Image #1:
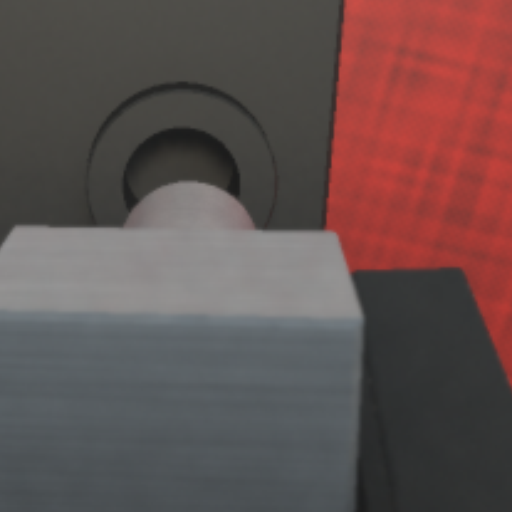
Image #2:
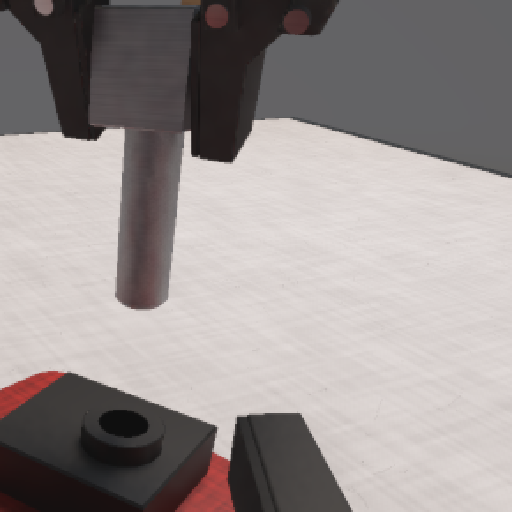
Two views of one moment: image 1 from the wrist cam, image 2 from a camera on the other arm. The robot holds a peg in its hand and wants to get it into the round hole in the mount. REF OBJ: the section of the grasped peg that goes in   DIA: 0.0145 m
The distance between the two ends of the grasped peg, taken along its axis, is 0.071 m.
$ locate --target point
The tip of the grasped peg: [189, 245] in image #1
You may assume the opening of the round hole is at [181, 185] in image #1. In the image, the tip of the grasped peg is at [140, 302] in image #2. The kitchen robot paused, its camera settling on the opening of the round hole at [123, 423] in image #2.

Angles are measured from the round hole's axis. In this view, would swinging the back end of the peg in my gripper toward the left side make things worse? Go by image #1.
Yes
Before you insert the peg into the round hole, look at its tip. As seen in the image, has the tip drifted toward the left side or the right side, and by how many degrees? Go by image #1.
The right side, 3 degrees
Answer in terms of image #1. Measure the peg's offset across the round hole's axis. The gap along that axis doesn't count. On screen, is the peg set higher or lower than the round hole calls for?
higher
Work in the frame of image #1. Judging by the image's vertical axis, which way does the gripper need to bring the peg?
Down
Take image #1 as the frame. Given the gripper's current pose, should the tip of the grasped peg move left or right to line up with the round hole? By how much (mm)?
Right, 0.1 mm
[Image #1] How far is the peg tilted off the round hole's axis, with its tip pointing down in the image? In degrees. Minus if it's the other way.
1
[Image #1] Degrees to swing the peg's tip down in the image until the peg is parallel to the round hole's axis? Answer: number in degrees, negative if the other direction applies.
-1
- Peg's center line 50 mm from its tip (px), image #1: [169, 395]
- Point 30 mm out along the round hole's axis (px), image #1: [187, 237]
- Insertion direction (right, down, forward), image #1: [0.07, -0.26, 0.96]
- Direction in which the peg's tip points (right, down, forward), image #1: [0.13, -0.25, 0.96]
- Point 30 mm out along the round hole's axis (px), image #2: [134, 335]
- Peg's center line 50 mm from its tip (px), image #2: [156, 106]
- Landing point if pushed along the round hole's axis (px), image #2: [125, 421]
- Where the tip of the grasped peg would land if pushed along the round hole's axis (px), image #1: [181, 175]
